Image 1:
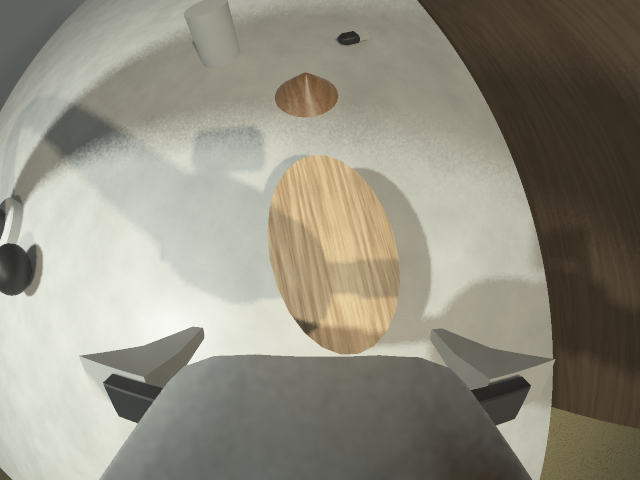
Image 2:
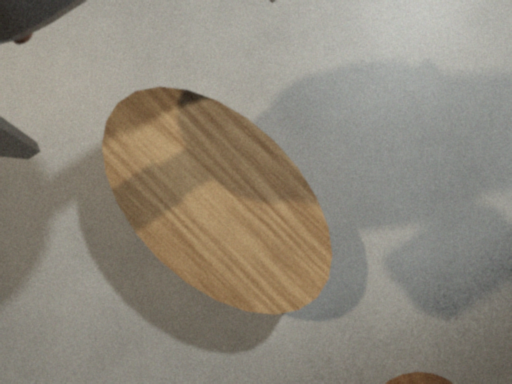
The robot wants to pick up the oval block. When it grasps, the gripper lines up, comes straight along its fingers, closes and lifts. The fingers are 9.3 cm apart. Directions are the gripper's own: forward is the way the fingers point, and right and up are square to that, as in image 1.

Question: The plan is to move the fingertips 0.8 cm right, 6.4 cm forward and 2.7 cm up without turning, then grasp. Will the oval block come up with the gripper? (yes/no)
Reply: yes

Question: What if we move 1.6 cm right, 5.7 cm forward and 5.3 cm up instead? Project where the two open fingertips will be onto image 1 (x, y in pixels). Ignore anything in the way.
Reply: (264, 197) and (425, 200)

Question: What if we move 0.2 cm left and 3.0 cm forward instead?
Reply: (222, 303) and (404, 305)

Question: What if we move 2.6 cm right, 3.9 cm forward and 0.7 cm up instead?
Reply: (277, 287) and (447, 285)

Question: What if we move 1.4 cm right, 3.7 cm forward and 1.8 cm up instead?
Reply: (252, 267) and (431, 267)
